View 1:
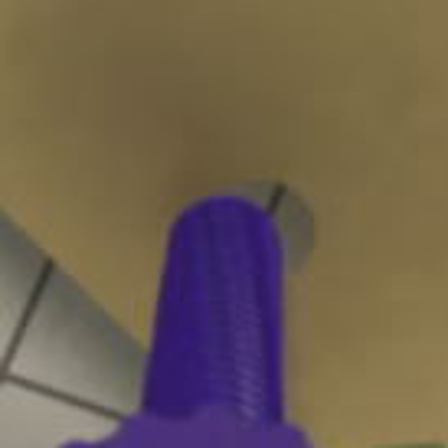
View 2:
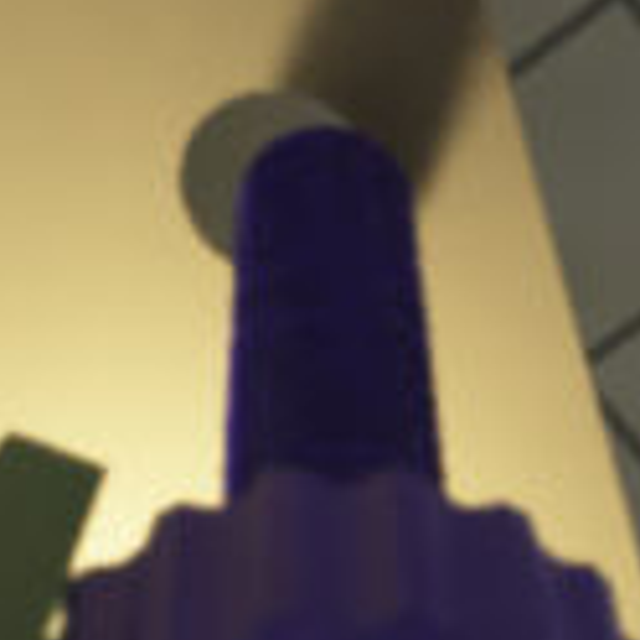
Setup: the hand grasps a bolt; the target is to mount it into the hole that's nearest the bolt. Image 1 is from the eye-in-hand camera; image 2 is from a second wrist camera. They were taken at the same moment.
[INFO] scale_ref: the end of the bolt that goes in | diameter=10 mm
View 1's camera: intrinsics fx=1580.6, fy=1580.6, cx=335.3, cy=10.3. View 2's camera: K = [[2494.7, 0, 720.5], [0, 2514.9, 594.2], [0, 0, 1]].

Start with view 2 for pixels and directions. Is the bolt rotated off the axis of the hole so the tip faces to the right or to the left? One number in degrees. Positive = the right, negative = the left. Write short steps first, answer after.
Tip at [325, 206]
30 mm back along its center line: [333, 455]
If it were straight, that would be at [268, 438]
The difference has a component of 67.1 px to the right
At about 22.71 px/mm, that's 67.1 / 22.71 = 3.0 mm
Its back end leans asin(3.0 / 30) = 6° that way, so its tip points to the left
=> -6
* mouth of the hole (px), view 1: [255, 238]
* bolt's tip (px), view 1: [224, 246]
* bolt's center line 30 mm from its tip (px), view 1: [212, 404]
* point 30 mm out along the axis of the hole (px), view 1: [295, 385]
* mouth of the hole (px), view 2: [277, 185]
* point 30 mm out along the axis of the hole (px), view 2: [208, 412]
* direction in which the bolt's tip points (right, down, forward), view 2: [-0.15, -0.50, 0.85]
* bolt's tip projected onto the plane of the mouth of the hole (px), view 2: [326, 203]
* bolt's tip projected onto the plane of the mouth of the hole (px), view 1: [223, 243]
